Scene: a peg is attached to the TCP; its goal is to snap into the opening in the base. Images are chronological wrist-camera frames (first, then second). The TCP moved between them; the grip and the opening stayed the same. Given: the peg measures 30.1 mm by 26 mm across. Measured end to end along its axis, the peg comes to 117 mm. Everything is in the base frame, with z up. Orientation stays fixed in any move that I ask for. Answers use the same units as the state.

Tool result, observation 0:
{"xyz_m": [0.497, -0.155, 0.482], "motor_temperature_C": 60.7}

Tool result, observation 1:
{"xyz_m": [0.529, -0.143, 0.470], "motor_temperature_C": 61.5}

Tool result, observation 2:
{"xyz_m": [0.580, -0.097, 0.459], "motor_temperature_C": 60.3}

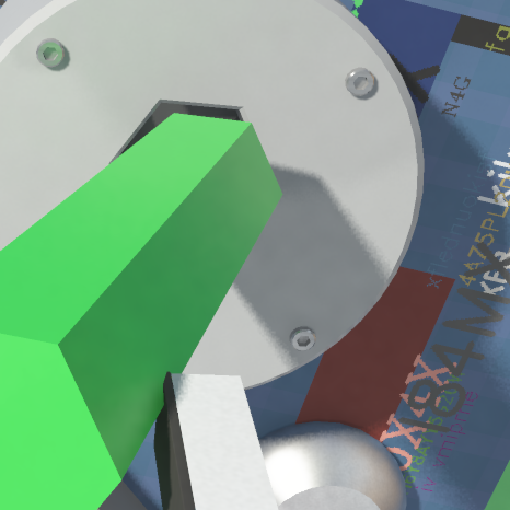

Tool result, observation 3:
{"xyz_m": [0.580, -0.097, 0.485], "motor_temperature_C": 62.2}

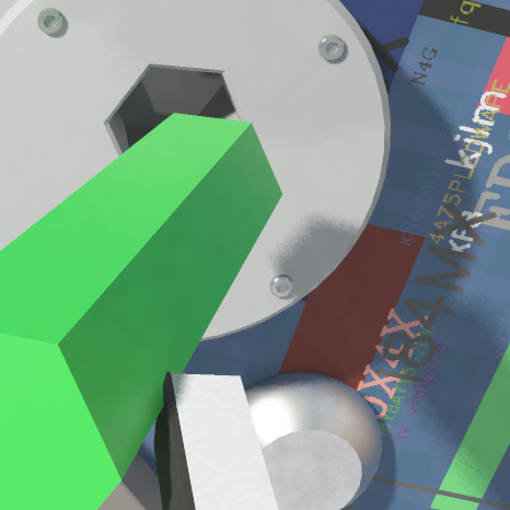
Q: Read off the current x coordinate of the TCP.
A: 0.580 m
